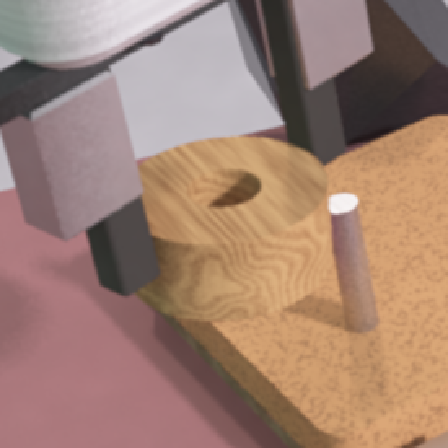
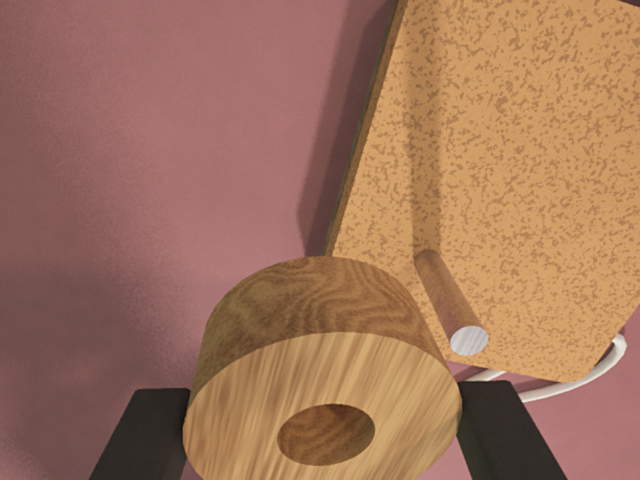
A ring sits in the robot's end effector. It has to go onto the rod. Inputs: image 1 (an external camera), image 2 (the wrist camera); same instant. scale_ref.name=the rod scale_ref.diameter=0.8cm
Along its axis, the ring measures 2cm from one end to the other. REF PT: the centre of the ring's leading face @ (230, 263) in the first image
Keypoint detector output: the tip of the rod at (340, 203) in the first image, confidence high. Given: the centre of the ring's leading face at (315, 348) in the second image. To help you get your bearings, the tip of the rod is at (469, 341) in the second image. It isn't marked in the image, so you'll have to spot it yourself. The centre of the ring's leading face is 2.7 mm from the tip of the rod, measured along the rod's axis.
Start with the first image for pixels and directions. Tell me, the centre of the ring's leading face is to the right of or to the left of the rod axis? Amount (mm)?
Left, 27.0 mm
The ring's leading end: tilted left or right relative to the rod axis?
Left
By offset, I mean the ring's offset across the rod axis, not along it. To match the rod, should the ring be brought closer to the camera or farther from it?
Farther
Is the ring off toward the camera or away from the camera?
toward the camera
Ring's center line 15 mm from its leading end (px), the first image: (226, 206)
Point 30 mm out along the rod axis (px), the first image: (320, 94)
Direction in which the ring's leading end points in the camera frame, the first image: [-0.03, 0.89, 0.45]
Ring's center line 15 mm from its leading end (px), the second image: (323, 411)
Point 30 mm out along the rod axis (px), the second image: (540, 477)
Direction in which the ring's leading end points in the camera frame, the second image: [-0.10, -0.49, 0.86]
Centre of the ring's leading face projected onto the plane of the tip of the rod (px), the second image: (315, 339)
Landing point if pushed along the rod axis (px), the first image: (232, 272)
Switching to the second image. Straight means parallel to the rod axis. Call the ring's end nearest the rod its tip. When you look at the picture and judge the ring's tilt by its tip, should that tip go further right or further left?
The tip should go further right.
